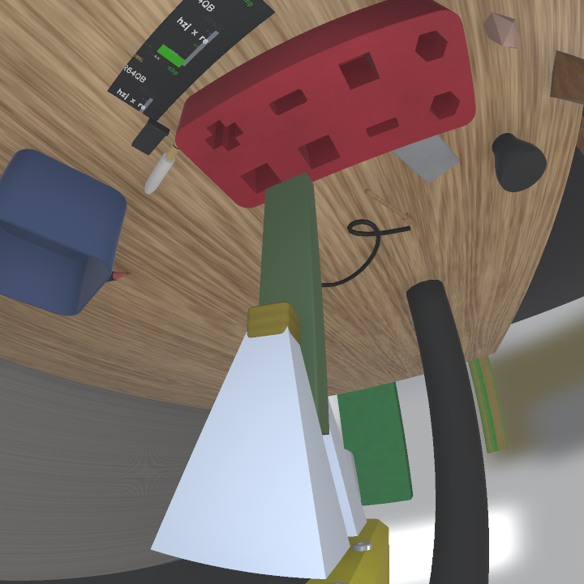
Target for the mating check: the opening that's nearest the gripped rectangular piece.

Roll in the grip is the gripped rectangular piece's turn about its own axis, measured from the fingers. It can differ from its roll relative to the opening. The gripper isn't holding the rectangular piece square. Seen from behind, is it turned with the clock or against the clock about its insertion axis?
It's turned against the clock.
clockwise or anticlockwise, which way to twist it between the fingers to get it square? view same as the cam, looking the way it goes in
clockwise
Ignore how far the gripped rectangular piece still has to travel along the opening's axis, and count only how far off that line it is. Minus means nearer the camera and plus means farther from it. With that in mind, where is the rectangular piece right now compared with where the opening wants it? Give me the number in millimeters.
-4.6 mm
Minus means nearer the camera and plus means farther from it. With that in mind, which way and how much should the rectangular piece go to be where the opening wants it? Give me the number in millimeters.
+4.6 mm
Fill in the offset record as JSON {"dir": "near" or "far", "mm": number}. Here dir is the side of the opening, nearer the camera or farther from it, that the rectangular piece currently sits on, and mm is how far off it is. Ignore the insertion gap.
{"dir": "near", "mm": 4.6}
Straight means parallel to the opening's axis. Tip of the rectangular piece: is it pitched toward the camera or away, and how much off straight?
Away, 4.7°
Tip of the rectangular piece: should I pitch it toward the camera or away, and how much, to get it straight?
Toward, 4.7°
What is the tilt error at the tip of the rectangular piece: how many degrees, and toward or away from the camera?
4.7° away from the camera
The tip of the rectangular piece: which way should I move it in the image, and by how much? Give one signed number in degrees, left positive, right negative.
4.6°
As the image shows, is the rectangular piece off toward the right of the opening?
No
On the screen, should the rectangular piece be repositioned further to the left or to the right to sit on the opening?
It should be repositioned further to the right.
